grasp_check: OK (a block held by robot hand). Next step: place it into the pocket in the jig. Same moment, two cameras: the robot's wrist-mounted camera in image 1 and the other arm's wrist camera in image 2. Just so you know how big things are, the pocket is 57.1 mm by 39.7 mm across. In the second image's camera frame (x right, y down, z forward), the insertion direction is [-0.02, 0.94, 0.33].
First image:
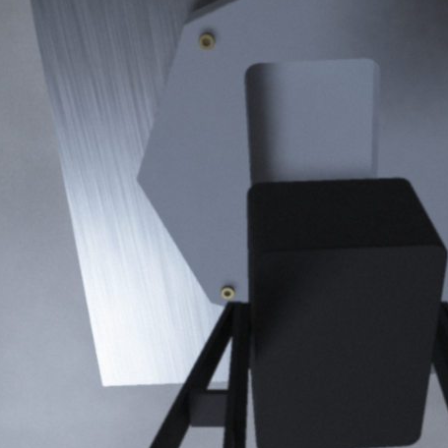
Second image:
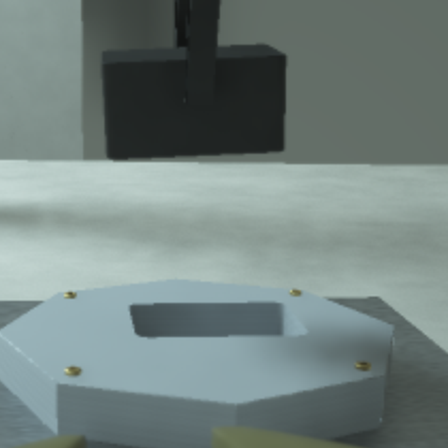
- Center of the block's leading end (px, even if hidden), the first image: [325, 280]
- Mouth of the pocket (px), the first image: [313, 152]
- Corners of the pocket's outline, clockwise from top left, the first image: [243, 63], [380, 57], [376, 232], [253, 237]
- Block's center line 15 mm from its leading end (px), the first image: [335, 319]
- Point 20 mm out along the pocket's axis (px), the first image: [317, 178]
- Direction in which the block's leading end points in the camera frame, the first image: [-0.08, -0.50, 0.86]
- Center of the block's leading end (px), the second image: [191, 144]
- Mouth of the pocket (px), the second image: [214, 318]
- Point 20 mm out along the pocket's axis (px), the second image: [217, 261]
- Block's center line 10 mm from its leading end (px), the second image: [190, 112]
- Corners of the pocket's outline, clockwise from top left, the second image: [127, 303], [283, 301], [311, 335], [136, 337]
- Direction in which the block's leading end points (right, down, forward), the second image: [0.03, 0.91, 0.40]
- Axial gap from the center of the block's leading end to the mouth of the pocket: 58.3 mm
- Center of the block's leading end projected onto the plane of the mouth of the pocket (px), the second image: [186, 318]
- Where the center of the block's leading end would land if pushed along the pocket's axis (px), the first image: [312, 182]
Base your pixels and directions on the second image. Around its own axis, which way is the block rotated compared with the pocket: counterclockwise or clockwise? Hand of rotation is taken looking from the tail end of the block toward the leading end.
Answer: Clockwise
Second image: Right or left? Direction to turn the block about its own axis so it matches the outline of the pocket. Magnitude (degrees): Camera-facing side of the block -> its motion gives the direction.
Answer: 3° right
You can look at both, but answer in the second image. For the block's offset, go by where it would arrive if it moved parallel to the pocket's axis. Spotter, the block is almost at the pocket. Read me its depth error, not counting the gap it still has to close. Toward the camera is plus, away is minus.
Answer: +1.1 mm
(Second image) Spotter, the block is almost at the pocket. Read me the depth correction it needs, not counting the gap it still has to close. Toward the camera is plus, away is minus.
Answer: -1.1 mm
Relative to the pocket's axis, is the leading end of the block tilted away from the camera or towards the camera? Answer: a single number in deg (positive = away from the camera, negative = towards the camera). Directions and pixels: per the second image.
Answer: +5
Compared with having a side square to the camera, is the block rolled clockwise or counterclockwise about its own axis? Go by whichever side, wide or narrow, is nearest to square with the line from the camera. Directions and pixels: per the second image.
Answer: Counterclockwise
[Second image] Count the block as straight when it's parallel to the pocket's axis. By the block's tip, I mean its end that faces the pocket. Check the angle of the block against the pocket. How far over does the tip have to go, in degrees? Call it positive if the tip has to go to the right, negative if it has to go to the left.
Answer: -3°
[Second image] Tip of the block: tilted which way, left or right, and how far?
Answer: 3° to the right
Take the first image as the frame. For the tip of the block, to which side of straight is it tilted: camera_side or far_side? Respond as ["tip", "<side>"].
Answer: ["tip", "camera_side"]
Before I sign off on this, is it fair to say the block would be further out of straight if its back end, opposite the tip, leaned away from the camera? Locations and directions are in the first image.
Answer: Yes
